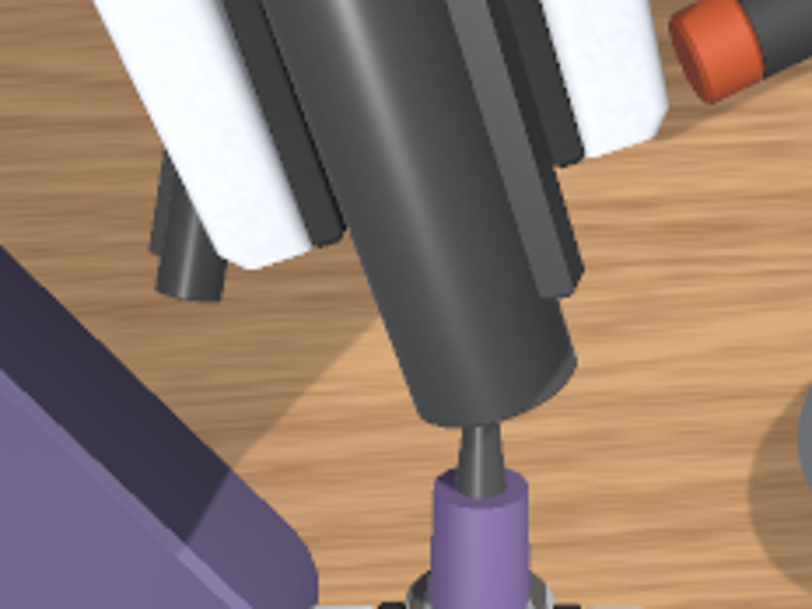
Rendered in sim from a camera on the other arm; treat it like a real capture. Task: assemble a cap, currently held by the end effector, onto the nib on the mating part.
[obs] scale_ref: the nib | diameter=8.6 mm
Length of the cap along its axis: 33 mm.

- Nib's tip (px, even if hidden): [481, 408]
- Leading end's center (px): [497, 386]
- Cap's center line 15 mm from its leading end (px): [433, 200]
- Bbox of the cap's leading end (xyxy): [417, 345, 578, 430]
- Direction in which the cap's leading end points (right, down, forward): [0.29, 0.86, 0.43]
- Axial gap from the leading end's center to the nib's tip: 4.1 mm
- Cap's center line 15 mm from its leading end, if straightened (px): [500, 190]
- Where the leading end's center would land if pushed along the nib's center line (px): [496, 435]
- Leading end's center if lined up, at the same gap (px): [481, 360]
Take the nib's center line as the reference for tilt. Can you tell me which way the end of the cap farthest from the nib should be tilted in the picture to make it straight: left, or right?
Right
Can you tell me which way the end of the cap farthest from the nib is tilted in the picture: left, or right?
Left
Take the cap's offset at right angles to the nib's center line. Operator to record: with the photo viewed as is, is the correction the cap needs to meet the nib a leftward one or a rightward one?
Leftward
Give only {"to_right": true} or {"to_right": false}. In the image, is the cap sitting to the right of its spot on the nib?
{"to_right": true}
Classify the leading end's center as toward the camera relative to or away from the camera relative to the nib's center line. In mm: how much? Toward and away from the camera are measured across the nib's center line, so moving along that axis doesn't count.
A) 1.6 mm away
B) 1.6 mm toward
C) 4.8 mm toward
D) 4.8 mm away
C
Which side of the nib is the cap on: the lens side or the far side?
the lens side
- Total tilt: 18°
